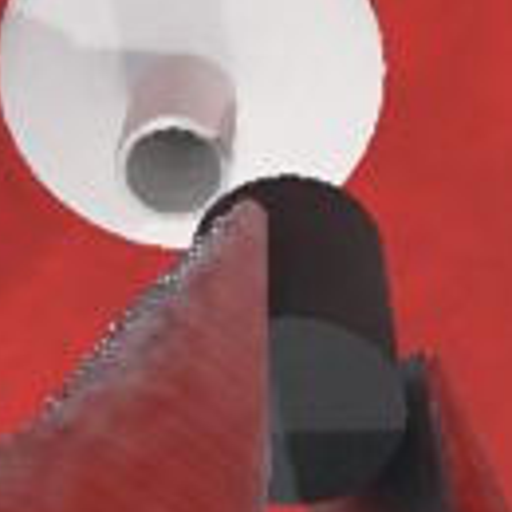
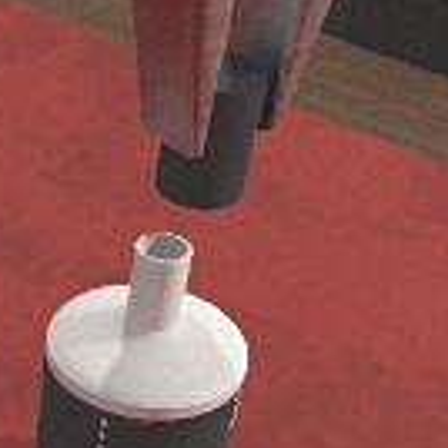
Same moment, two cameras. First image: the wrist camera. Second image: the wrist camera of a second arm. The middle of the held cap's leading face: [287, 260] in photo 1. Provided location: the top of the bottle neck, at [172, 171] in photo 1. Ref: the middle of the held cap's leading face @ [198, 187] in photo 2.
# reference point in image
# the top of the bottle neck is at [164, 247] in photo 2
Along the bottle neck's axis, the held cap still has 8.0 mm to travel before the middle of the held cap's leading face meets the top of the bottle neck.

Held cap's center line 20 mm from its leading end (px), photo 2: [216, 93]
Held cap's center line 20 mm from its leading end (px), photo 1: [288, 384]
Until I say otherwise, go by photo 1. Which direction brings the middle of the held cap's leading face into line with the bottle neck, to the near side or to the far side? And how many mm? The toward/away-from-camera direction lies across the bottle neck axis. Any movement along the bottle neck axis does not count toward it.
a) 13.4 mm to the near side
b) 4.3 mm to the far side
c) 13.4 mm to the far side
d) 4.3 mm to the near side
d
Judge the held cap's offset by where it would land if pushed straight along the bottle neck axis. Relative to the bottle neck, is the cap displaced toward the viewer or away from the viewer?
Away from the viewer
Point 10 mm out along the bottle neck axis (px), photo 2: [171, 203]
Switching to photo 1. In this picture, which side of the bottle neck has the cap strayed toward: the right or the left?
It has strayed toward the right.
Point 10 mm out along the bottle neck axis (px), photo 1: [165, 220]
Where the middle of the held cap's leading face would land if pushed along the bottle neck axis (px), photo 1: [286, 220]
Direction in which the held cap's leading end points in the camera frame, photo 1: [-0.02, -0.40, 0.92]
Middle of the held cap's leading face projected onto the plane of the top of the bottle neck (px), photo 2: [191, 222]
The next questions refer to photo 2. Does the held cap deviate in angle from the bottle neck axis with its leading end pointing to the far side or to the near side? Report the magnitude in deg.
0.0 degrees
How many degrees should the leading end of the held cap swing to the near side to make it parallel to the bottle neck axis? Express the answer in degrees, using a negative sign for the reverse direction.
0.0
